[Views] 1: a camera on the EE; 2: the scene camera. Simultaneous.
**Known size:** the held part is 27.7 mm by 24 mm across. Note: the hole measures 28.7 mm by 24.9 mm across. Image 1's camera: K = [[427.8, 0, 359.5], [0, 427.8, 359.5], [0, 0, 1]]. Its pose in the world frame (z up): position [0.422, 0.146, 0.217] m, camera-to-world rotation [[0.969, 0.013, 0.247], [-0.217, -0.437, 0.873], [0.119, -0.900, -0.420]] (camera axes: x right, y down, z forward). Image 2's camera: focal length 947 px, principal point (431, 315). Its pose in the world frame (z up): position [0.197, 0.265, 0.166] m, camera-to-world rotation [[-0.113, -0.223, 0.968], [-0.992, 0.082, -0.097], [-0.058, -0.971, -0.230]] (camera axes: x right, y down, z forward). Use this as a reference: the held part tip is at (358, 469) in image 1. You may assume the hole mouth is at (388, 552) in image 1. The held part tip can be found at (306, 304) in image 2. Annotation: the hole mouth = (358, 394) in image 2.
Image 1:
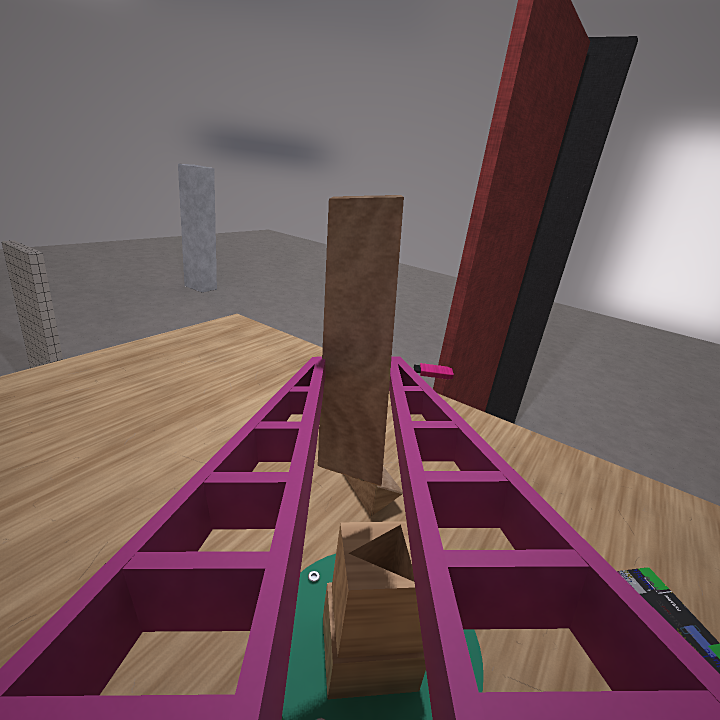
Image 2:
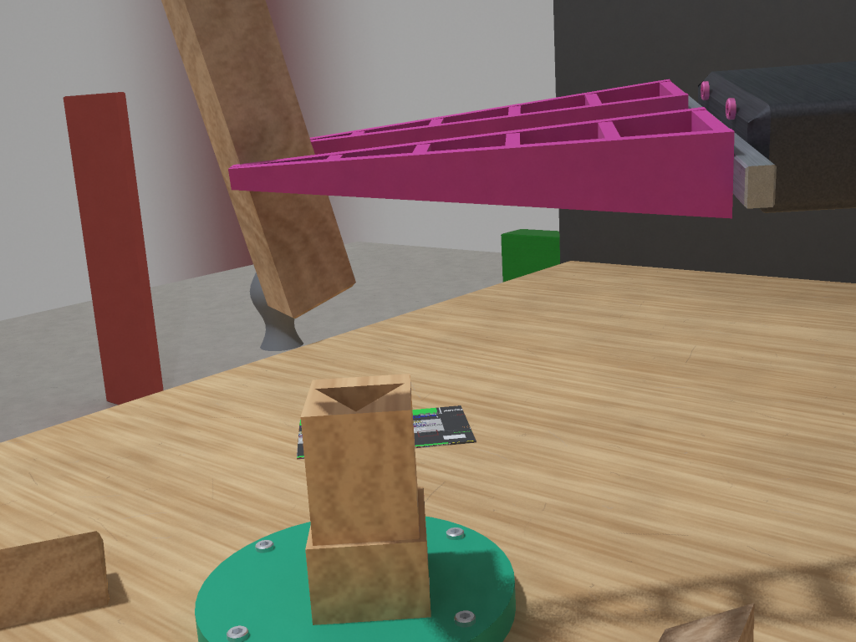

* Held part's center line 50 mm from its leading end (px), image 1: (366, 343)
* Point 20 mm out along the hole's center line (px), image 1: (396, 515)
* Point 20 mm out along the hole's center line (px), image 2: (353, 331)
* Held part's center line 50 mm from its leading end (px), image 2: (249, 133)
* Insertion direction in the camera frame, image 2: [0.06, 0.97, 0.23]
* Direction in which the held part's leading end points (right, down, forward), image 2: [0.28, 0.93, 0.25]
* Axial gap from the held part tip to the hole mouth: 33 mm
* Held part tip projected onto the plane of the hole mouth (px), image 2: (316, 412)
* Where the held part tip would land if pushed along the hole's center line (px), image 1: (349, 530)
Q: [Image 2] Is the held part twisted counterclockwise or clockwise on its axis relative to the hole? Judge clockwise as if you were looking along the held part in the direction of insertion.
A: Clockwise
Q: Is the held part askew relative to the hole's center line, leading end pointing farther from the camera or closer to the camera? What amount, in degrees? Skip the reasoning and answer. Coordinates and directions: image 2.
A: Farther, 0.3°
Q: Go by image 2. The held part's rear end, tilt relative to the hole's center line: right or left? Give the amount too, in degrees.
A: Left, 13.1°
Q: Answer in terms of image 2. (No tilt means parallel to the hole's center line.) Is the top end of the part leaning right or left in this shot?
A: Left.
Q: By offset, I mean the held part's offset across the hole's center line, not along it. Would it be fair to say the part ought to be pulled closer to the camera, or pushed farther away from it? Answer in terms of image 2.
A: pushed
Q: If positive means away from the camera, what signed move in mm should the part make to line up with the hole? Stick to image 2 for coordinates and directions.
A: +14 mm
